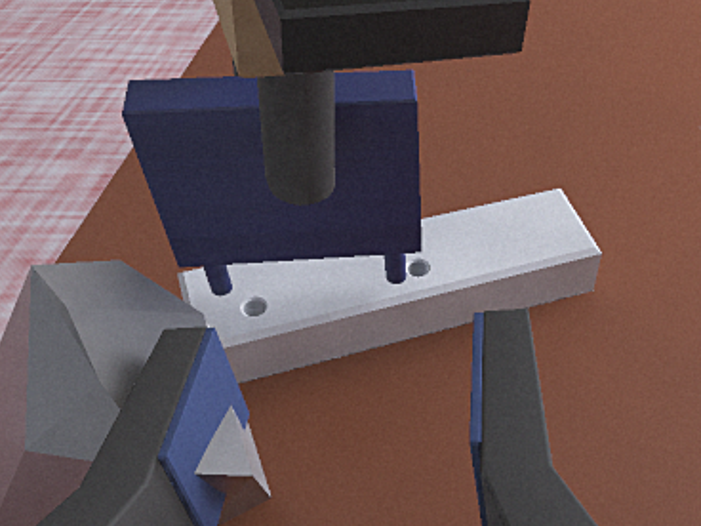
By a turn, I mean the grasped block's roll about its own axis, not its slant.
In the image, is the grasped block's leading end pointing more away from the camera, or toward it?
away
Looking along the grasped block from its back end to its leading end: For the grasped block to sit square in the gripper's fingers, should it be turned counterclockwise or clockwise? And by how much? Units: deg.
counterclockwise, 14 deg
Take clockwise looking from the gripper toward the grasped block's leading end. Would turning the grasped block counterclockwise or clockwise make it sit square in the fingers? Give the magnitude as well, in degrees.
counterclockwise, 14 deg
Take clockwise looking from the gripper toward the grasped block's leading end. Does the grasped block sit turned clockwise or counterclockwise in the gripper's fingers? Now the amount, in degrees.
clockwise, 14 deg
